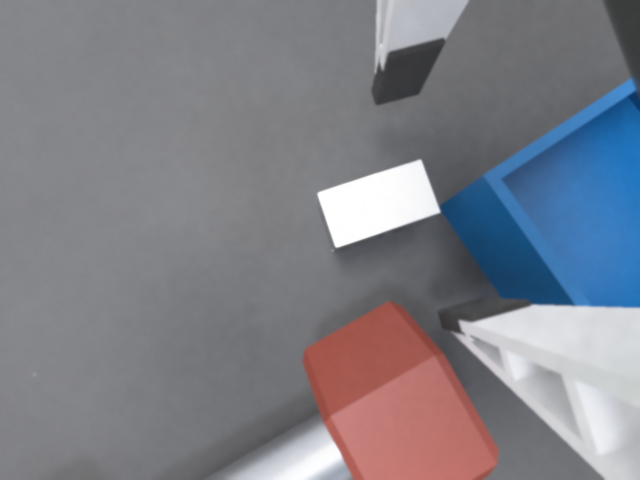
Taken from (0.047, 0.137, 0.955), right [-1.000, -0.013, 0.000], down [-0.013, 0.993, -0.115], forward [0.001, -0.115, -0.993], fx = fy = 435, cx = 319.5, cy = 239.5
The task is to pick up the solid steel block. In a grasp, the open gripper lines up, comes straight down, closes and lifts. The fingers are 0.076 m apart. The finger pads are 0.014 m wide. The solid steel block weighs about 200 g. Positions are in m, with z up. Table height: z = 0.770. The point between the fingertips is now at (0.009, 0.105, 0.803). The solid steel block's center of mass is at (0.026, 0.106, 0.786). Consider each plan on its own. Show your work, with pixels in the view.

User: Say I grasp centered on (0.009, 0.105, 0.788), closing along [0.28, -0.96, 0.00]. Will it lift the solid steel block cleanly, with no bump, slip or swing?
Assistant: Open fingertips: (391, 117) and (447, 302)
Their height above the table: 0.018 m
Way in: clear.
The fingers overlap it by 0.013 m from their tips.
Width at the pads: 0.020 m
Once gripped, the pads press on it head-on.
Weight: about 200 g
Center of mass: (373, 210), 0.017 m horizontally from the middle of where it's gripped
The pads can hold that.
Answer: Yes

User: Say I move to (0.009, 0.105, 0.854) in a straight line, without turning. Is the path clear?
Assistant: Path of the gripper's tip: (428, 199) to (480, 155)
Height above the table: 0.033 m to 0.084 m
Nothing is in the way.
Answer: Yes.

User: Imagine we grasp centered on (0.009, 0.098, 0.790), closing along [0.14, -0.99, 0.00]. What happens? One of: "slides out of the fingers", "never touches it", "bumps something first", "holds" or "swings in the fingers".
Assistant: Open fingertips: (403, 95) and (432, 286)
Their height above the table: 0.020 m
Way in: clear.
The fingers overlap it by 0.012 m from their tips.
Width at the pads: 0.022 m
Once gripped, the pads press on it about 5° from head-on.
Weight: about 200 g
Center of mass: (373, 210), 0.017 m horizontally from the middle of where it's gripped
The pads can hold that.
Answer: holds

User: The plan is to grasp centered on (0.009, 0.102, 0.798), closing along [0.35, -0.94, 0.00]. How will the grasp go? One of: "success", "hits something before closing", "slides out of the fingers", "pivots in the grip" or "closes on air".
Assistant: Open fingertips: (385, 101) and (460, 291)
Their height above the table: 0.028 m
Way in: clear.
The fingers overlap it by 0.004 m from their tips.
Width at the pads: 0.020 m
Once gripped, the pads press on it head-on.
Weight: about 200 g
Center of mass: (373, 210), 0.016 m horizontally from the middle of where it's gripped
The pads can hold that.
Answer: success
